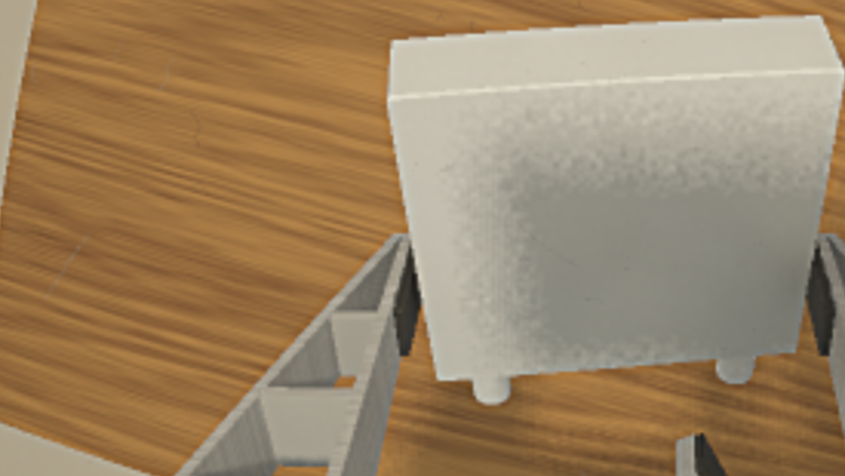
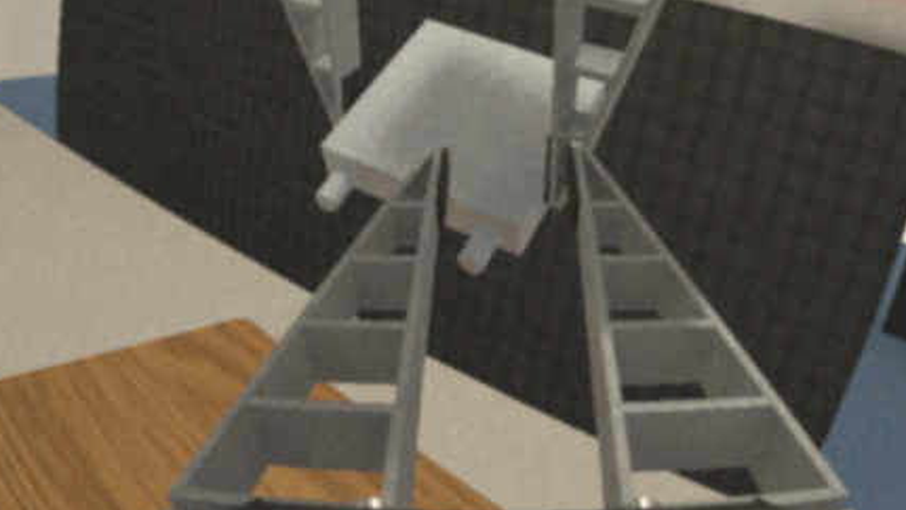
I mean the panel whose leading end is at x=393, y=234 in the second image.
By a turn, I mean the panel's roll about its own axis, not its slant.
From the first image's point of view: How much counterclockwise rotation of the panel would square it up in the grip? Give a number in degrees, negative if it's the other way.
-6

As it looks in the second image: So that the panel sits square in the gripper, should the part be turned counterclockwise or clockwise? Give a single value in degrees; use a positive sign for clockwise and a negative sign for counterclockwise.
-6

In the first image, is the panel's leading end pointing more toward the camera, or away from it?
Away
